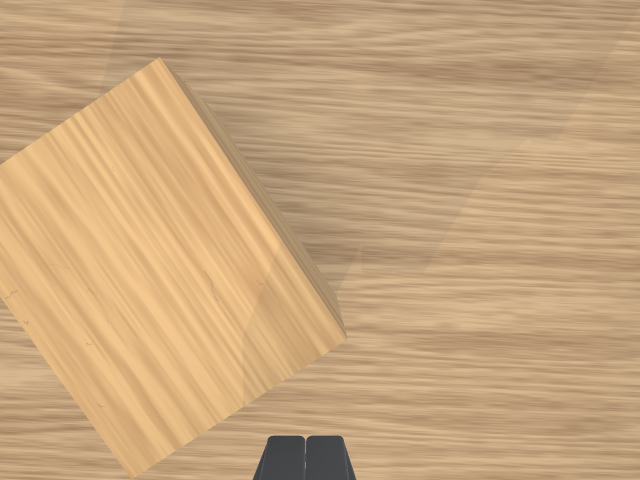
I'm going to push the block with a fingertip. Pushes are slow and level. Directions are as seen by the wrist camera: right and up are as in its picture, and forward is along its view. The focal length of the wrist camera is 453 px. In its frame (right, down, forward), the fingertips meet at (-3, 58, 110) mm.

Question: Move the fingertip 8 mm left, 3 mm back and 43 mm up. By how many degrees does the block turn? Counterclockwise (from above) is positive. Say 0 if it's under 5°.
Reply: 20

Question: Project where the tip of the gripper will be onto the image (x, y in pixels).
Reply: (269, 302)

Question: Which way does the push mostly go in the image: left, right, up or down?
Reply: up

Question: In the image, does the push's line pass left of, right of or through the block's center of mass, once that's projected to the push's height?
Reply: Right of it
